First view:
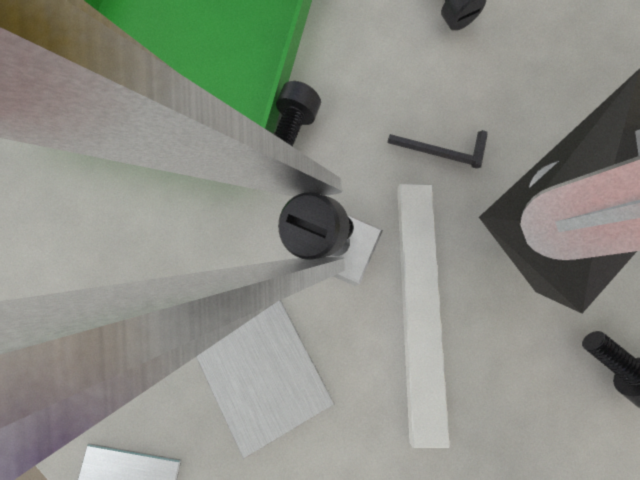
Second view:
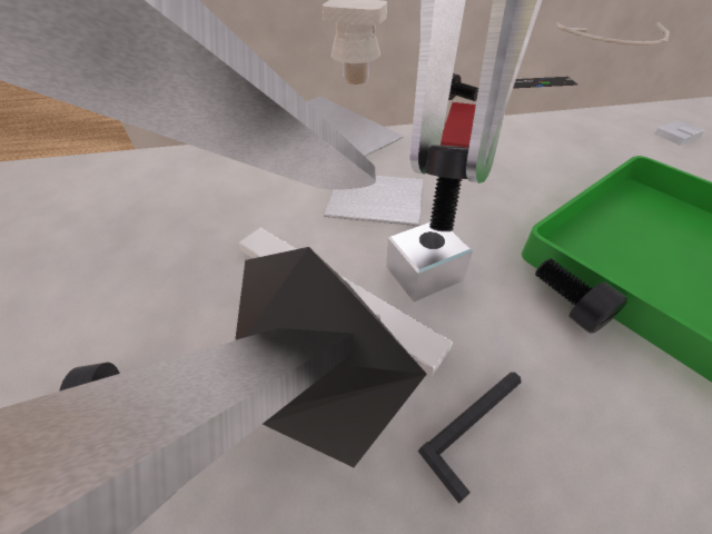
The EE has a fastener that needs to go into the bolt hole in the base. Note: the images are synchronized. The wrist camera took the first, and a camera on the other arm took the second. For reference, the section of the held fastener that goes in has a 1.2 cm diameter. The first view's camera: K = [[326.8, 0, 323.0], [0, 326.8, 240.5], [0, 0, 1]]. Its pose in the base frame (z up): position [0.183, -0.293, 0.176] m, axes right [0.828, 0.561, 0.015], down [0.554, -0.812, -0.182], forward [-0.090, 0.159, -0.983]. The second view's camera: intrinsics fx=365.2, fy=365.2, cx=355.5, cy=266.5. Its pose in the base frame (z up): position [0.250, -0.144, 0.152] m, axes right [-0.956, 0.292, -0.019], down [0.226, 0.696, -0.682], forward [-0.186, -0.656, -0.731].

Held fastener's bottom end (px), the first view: [341, 227]
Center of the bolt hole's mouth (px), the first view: [335, 242]
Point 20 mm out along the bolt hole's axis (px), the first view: [338, 233]
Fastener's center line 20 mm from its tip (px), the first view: [325, 226]
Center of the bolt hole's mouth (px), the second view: [431, 240]
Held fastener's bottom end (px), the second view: [440, 228]
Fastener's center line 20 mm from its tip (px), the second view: [447, 187]
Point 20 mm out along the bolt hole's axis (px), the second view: [437, 209]
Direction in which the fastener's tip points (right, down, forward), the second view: [-0.07, 0.92, 0.38]
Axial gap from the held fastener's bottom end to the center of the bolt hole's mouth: 11.5 mm
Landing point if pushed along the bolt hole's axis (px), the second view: [437, 245]
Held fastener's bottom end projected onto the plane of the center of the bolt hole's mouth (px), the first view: [339, 233]
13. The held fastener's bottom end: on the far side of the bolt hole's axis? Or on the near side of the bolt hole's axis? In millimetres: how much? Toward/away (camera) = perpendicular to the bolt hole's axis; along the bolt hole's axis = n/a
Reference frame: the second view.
3.5 mm to the near side
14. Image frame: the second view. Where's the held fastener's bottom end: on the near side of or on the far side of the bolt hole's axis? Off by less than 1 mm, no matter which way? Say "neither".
Near side
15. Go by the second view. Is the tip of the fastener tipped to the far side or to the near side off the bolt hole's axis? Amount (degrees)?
25 degrees to the near side
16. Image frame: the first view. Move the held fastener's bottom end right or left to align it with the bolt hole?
Left
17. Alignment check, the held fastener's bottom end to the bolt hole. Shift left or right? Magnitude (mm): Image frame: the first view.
1.9 mm left
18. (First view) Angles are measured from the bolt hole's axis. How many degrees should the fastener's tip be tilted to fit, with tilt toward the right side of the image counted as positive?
-22°
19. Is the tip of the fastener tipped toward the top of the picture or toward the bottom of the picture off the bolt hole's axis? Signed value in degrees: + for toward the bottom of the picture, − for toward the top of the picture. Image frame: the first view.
-11
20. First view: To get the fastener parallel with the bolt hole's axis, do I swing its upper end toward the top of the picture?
Yes
